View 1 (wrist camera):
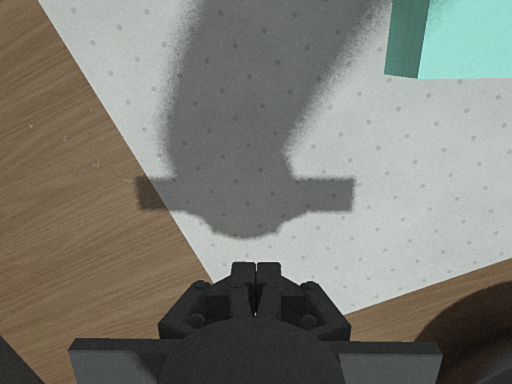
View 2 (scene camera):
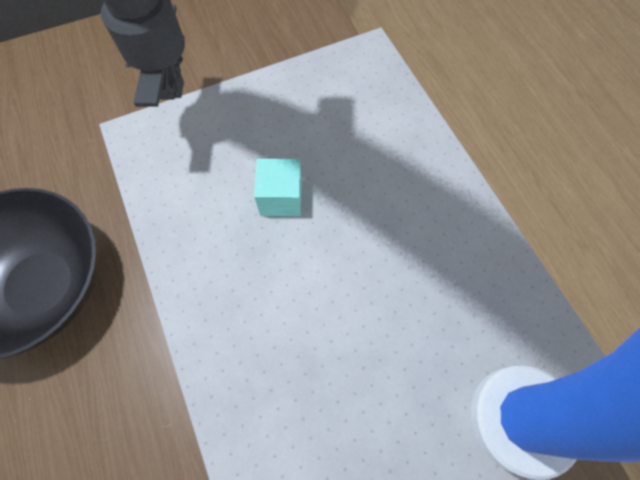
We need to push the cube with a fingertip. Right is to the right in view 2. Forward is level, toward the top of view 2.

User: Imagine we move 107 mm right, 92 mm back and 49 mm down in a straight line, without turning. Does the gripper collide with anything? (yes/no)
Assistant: yes
